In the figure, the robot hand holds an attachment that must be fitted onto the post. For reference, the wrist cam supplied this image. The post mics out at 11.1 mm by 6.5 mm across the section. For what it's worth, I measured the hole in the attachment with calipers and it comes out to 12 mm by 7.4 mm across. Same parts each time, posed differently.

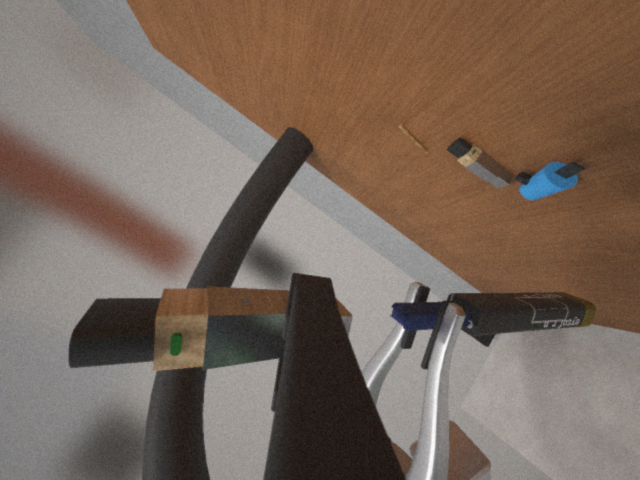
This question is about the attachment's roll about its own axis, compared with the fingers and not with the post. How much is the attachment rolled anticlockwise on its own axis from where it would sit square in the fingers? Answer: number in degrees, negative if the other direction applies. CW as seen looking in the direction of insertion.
0
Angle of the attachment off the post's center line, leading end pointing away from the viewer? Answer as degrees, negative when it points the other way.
0
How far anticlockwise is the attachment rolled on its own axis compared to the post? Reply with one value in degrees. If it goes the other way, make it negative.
0

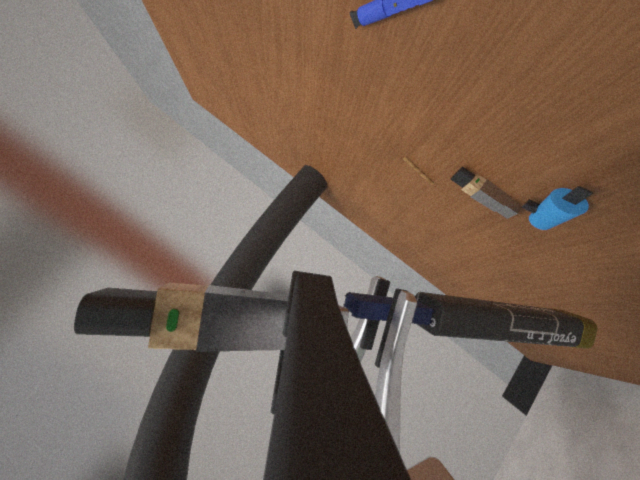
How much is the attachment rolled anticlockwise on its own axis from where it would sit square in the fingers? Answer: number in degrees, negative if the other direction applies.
+17
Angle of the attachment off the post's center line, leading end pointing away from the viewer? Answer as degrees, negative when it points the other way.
-1
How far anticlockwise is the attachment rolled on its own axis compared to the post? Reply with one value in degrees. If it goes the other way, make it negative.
+10

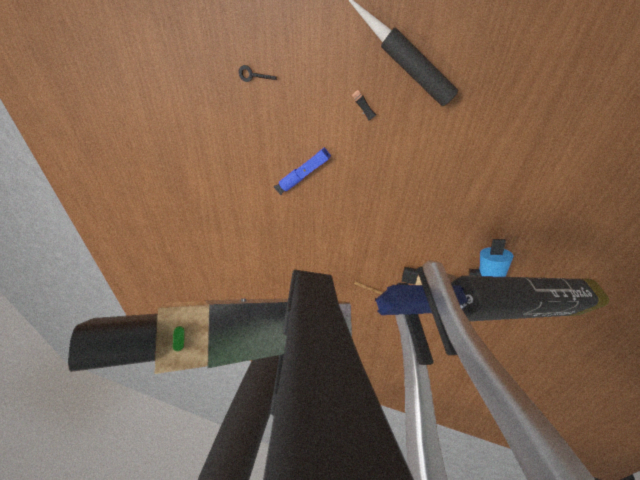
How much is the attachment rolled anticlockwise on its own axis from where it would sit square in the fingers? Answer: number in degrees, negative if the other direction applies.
+23
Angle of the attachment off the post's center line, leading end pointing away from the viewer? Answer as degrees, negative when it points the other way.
+1
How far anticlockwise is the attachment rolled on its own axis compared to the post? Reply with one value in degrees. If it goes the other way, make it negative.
-27

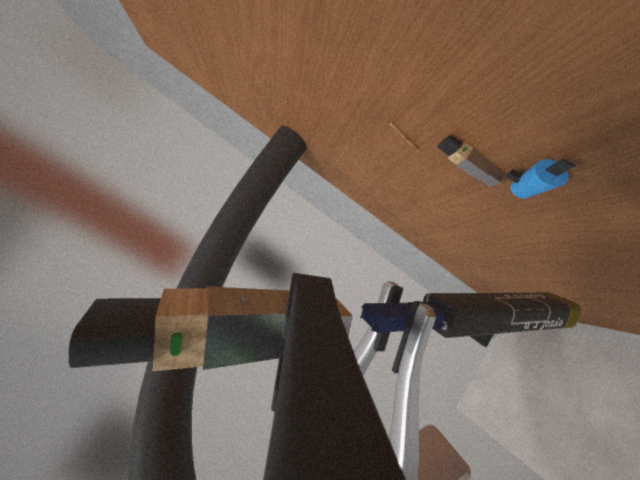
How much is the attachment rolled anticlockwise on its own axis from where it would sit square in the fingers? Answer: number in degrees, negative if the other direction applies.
0
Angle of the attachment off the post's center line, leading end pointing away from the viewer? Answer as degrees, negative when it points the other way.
0
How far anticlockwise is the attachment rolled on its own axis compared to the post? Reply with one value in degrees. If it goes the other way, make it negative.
0

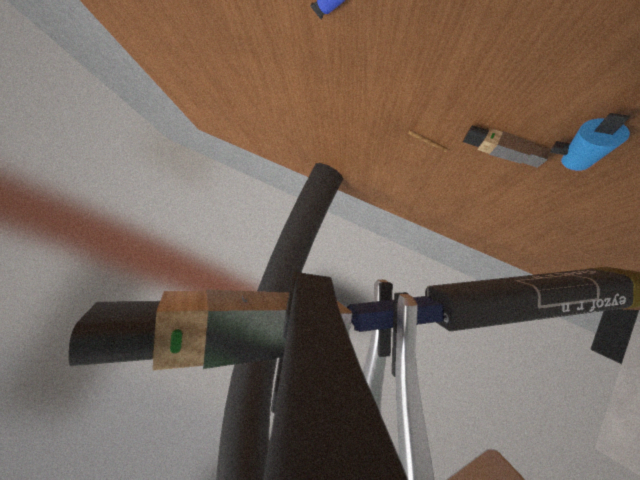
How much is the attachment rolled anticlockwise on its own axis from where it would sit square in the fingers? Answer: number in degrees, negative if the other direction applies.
+7
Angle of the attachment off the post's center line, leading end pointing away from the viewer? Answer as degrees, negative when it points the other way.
+16
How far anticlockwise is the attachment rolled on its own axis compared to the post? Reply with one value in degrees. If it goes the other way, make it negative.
-3

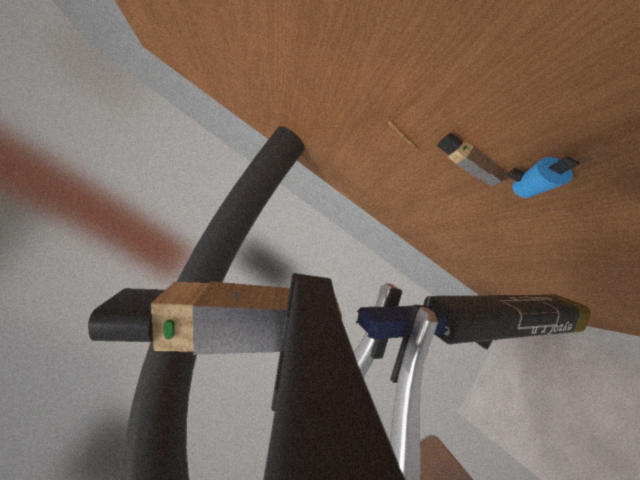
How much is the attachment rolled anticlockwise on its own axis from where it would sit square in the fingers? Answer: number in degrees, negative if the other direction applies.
-1
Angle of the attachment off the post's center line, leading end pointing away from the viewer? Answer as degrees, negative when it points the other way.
-18
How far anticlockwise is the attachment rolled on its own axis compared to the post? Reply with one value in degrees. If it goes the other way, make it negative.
-1

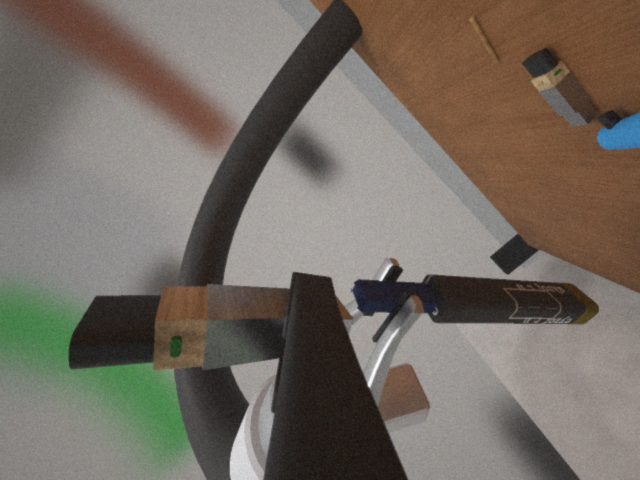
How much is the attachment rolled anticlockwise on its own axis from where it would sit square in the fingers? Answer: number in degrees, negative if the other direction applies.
-6
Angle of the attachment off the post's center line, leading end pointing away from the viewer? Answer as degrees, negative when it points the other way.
+5
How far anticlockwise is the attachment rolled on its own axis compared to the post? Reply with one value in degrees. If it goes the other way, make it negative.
+17
